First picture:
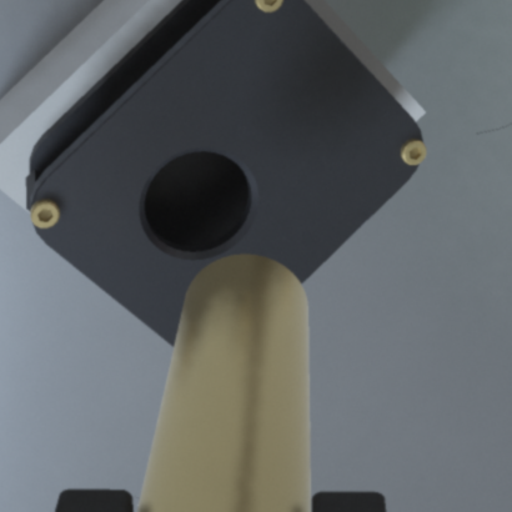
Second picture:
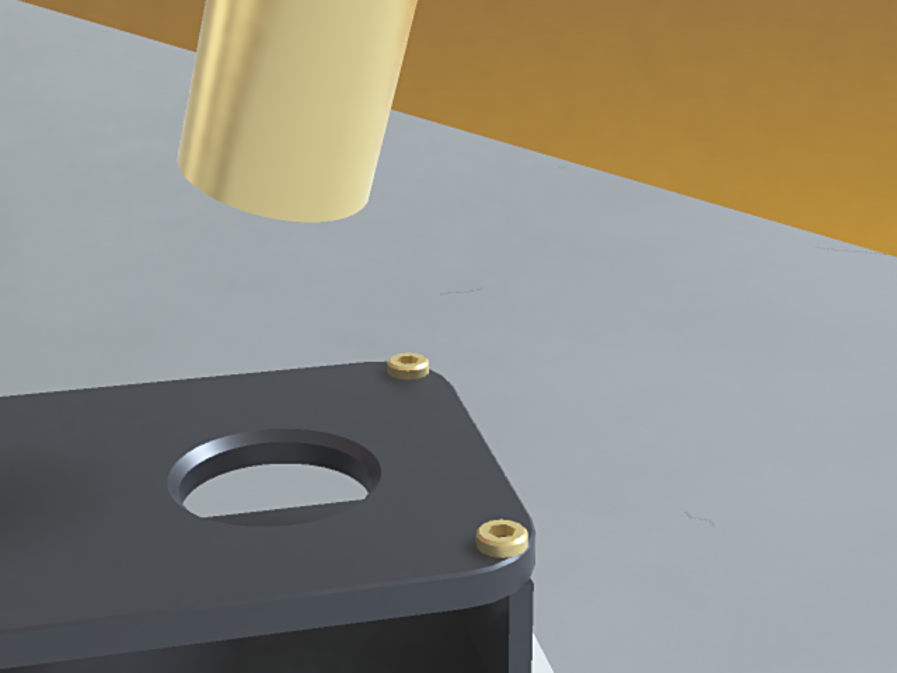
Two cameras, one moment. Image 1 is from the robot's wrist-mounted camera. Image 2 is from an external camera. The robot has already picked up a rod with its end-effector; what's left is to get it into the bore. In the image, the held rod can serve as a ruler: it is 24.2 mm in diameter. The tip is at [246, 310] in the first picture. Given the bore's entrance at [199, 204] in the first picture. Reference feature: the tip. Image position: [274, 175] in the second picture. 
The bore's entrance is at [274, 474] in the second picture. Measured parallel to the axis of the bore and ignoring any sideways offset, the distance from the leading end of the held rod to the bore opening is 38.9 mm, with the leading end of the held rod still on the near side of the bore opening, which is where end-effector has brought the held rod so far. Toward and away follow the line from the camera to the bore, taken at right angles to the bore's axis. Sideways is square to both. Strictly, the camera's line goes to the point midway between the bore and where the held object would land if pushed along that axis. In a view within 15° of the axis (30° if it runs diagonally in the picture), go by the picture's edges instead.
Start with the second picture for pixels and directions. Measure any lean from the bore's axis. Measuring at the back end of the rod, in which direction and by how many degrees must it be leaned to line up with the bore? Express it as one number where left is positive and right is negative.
+13.2°
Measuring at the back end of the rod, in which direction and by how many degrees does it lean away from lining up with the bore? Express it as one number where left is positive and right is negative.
-13.2°
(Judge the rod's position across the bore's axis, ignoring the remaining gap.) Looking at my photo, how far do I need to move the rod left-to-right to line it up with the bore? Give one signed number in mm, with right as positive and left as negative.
-2 mm
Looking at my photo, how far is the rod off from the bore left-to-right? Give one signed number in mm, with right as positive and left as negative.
+2 mm
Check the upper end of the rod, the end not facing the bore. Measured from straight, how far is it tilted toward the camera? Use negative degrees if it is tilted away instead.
9.0°
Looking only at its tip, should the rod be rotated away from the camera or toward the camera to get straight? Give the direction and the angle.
Toward the camera, 9.0°
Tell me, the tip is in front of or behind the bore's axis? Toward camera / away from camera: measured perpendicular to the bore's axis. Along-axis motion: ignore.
Behind
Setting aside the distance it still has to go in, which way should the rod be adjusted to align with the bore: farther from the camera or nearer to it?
Nearer
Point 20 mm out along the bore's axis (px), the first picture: [216, 242]
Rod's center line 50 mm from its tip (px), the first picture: [227, 492]
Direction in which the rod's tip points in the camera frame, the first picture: [0.00, -0.28, 0.96]
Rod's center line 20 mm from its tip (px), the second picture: [306, 25]
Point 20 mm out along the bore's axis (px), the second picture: [268, 332]
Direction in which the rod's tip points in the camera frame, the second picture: [-0.24, 0.85, 0.48]
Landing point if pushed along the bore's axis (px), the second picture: [286, 454]
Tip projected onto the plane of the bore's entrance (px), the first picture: [208, 226]
